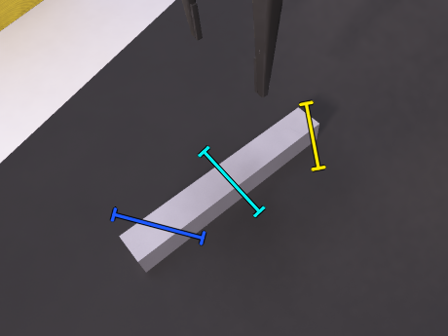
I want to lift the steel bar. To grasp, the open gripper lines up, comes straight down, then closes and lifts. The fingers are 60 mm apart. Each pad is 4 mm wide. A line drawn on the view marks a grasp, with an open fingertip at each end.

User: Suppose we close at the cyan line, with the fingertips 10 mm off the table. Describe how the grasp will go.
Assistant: It's held firmly, and lifts cleanly.
